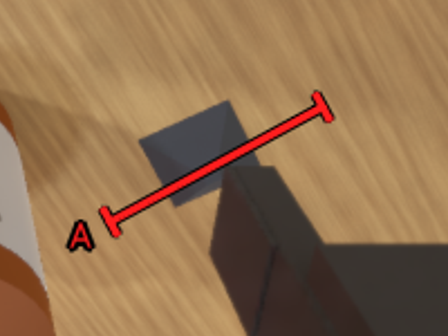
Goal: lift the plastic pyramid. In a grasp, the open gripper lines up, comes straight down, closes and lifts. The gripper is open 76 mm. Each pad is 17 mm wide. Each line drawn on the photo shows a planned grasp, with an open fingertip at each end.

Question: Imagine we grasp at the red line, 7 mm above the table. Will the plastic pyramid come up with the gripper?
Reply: No.
